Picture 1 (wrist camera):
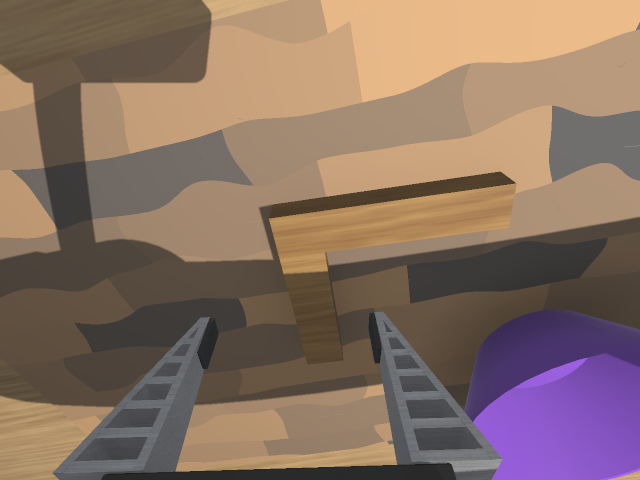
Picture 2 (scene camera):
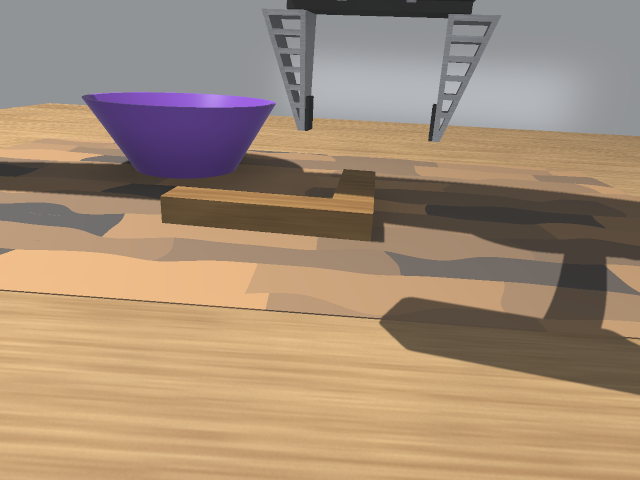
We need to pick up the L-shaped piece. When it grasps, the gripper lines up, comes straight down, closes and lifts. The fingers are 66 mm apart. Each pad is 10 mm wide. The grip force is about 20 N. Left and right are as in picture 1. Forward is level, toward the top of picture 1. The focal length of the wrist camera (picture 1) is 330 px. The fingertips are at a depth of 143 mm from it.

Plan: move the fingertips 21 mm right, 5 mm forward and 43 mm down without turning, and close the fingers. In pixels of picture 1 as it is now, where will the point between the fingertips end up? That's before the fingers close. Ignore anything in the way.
(335, 256)

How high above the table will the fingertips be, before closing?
7 mm

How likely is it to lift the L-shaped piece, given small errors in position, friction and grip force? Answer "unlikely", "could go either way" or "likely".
likely
